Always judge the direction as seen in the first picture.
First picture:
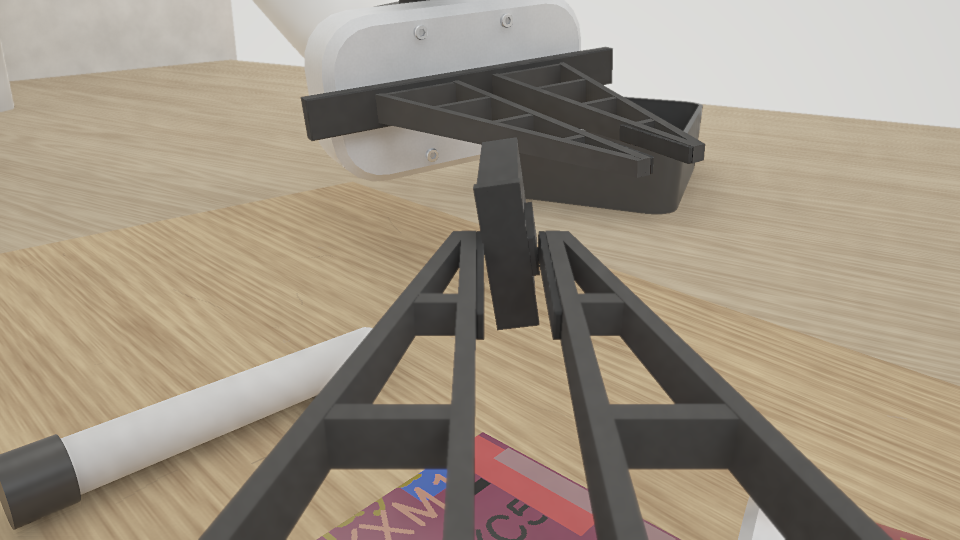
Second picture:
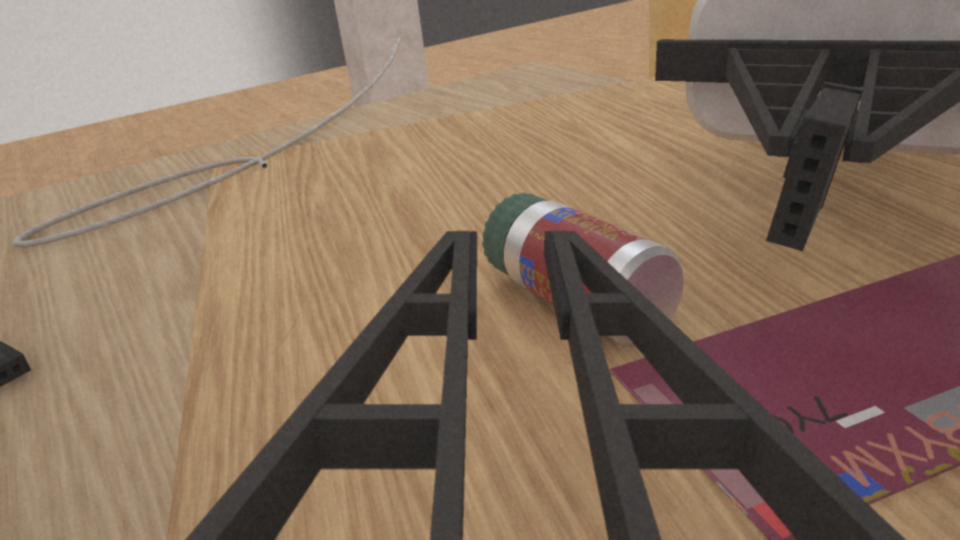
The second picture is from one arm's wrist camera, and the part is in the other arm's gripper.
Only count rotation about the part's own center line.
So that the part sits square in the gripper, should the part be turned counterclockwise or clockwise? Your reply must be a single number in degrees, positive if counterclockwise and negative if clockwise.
-9.0

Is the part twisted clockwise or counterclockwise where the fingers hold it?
counterclockwise

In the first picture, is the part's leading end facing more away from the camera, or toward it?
away
